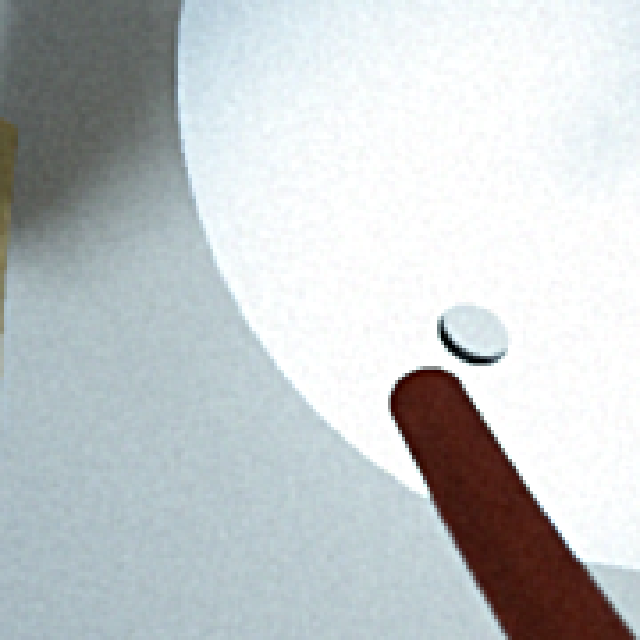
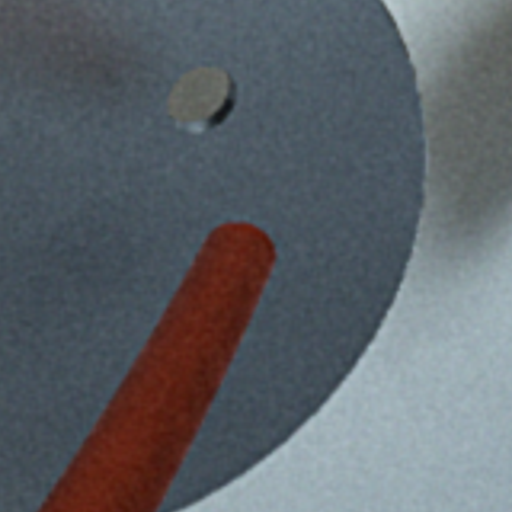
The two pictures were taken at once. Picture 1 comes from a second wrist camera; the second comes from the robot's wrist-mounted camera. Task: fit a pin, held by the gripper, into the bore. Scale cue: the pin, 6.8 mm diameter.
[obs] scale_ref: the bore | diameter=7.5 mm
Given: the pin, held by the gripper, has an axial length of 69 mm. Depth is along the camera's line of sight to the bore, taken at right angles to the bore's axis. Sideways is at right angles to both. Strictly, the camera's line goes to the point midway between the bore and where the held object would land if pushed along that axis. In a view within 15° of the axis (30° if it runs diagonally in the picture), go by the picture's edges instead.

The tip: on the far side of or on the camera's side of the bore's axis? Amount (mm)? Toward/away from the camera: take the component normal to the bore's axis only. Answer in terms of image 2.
far side, 3 mm

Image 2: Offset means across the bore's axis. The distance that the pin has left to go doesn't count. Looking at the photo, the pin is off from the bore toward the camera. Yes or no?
No

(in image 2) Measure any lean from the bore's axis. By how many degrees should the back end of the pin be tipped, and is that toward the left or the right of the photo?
26.1°, toward the right.

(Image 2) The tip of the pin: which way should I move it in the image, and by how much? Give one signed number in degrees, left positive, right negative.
26.1°

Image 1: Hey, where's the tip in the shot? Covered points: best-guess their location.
(427, 400)

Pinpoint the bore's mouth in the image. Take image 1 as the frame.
(473, 335)

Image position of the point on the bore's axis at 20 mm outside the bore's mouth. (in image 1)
(411, 447)

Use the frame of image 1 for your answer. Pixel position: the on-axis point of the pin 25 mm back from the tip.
(535, 584)

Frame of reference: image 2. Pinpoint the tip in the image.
(238, 254)

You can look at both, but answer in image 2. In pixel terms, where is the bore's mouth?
(202, 99)

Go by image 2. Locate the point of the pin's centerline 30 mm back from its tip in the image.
(125, 466)

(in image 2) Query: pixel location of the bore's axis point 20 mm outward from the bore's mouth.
(267, 187)

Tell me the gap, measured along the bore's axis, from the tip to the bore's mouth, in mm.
21 mm

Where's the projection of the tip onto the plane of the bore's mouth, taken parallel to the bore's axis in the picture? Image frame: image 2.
(174, 152)

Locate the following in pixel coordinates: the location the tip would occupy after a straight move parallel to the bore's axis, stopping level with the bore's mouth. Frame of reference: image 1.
(493, 284)
